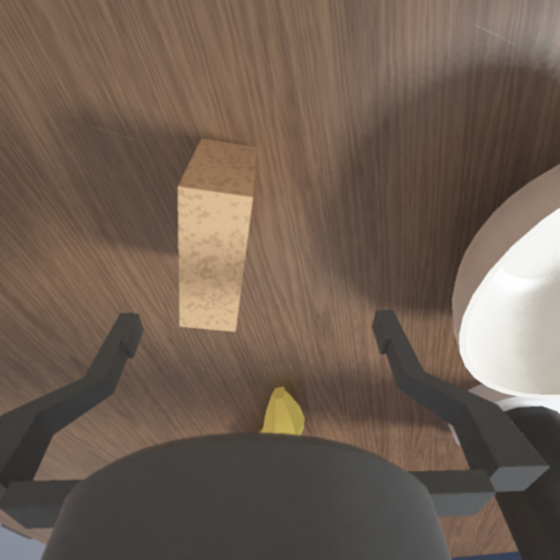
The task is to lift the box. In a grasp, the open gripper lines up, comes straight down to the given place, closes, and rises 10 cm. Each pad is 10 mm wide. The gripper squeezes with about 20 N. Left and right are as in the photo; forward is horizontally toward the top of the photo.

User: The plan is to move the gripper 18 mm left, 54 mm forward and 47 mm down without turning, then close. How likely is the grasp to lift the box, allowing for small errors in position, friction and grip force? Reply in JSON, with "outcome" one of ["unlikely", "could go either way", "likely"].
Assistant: {"outcome": "could go either way"}
